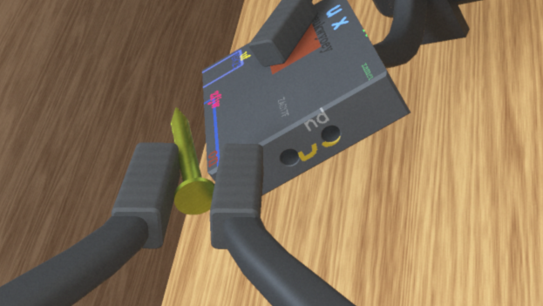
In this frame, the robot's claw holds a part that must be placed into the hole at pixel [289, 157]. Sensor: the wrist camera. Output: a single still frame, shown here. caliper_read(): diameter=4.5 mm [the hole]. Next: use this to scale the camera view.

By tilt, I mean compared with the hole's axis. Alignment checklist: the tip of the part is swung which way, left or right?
left
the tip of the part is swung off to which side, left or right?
left
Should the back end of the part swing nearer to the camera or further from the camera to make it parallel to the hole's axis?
nearer
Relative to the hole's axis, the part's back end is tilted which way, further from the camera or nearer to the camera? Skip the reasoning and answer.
further
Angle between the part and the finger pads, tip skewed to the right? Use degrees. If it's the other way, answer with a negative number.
-15
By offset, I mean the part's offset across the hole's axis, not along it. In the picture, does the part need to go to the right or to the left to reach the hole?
It needs to go to the right.
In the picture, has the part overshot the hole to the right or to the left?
It has overshot to the left.
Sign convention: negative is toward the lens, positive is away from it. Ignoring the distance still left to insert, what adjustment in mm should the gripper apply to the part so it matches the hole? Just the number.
17.5
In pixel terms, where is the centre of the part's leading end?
(176, 108)
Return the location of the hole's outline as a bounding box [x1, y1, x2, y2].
[280, 149, 299, 165]
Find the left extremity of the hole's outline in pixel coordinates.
(280, 158)
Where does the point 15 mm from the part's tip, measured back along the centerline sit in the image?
(185, 149)
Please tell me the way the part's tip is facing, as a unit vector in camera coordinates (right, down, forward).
[-0.27, -0.53, 0.80]
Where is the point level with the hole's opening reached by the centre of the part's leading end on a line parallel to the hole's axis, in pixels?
(176, 104)
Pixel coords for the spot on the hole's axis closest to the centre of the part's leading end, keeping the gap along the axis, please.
(290, 161)
